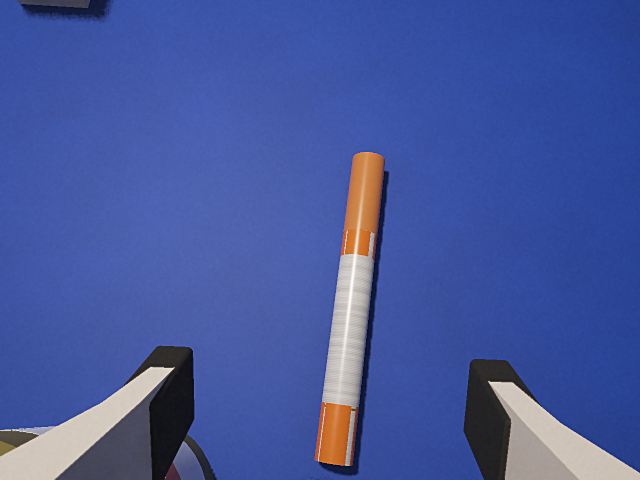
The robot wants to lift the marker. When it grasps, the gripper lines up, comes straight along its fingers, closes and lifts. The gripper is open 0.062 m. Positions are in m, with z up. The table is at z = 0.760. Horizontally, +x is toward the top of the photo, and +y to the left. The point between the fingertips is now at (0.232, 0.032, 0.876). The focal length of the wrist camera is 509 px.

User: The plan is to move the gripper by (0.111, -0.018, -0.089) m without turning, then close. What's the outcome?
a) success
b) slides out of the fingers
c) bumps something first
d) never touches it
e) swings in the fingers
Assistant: d

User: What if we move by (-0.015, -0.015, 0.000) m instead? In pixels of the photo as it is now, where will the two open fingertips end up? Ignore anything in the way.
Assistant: (255, 456) and (540, 470)

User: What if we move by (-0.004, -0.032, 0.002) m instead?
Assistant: (334, 404) and (617, 417)

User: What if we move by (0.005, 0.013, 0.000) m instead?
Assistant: (141, 364) and (408, 375)

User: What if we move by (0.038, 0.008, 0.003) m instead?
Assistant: (170, 226) and (421, 234)

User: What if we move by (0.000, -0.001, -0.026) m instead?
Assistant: (222, 388) and (447, 398)

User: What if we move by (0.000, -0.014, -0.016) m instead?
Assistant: (262, 387) and (504, 397)

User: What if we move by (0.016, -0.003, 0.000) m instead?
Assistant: (210, 316) and (471, 326)
